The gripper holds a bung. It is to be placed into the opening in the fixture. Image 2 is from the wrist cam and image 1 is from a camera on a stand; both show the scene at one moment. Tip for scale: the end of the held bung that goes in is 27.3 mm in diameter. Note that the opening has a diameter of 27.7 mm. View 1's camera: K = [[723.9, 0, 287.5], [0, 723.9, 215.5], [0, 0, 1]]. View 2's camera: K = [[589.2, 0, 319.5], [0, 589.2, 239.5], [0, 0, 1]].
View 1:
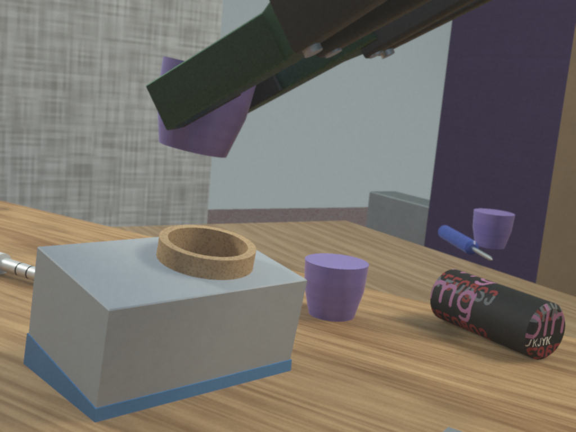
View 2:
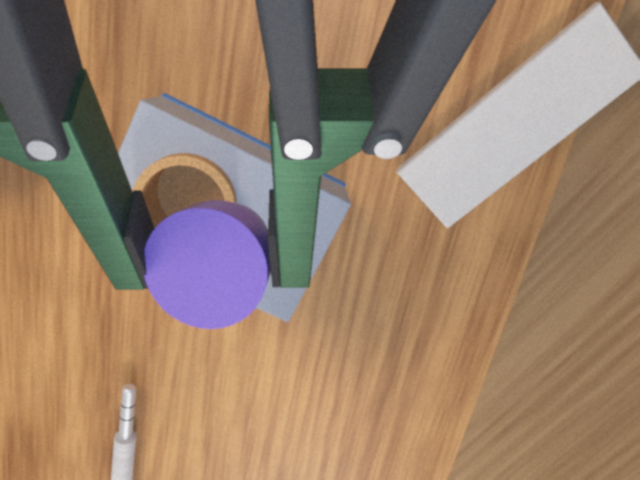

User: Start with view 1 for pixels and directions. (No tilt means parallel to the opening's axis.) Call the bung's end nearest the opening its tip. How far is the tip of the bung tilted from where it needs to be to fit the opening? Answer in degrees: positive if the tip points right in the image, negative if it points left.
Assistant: -3°
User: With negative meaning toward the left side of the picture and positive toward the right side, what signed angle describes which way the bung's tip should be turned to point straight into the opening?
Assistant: +3°
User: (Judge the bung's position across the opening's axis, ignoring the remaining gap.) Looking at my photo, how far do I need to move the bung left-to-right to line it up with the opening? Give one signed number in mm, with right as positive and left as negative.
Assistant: +9.6 mm
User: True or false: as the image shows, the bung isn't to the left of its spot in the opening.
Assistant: False
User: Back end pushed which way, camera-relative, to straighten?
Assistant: Toward the camera.
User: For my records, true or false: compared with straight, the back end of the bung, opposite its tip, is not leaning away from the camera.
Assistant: False
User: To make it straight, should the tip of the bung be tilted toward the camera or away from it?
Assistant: The tip should be tilted 7° away from the camera.
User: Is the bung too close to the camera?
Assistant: Yes.
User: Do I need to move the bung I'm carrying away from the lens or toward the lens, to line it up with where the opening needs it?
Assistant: I need to move it away from the lens.
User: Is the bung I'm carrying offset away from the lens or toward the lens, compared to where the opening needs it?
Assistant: It's offset toward the lens.
